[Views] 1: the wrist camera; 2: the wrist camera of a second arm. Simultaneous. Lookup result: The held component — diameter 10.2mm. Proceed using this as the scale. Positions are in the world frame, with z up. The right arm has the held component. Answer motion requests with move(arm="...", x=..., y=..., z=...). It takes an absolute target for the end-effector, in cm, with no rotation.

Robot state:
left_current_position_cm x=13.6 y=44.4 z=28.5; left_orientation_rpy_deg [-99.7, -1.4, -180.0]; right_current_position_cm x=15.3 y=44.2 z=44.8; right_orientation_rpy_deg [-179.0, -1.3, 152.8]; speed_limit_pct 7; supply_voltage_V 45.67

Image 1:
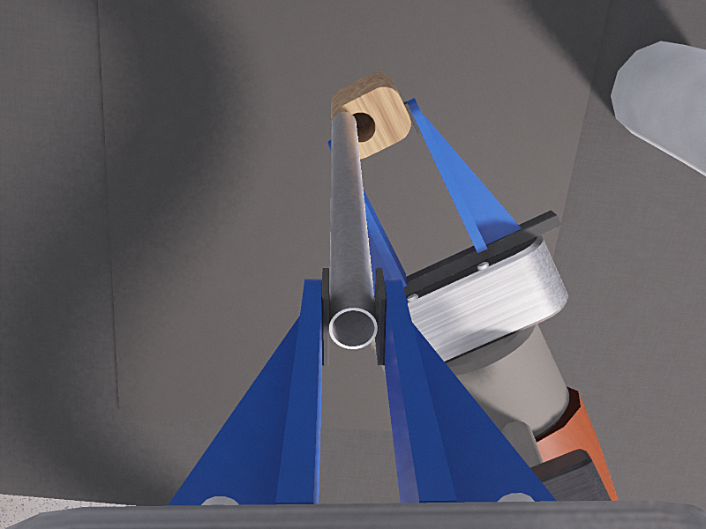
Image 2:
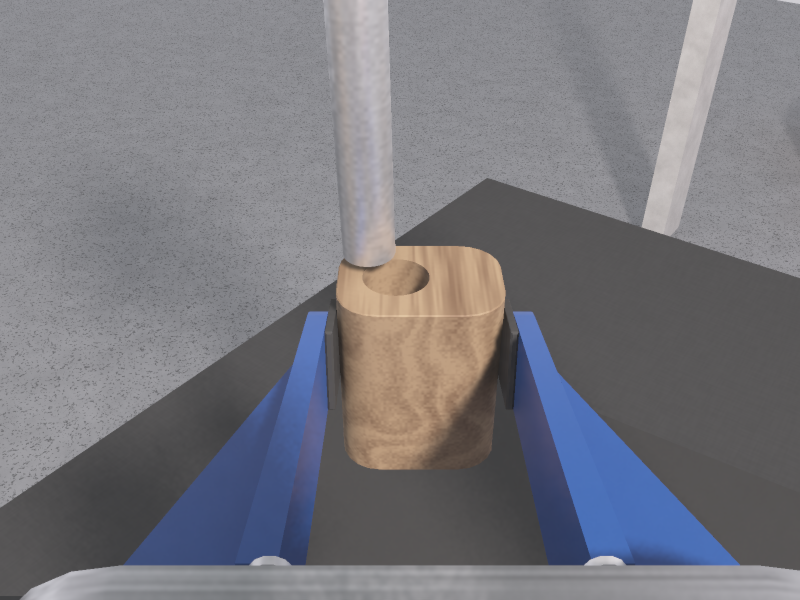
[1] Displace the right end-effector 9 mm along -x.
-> move(arm="right", x=14.4, y=44.2, z=44.8)
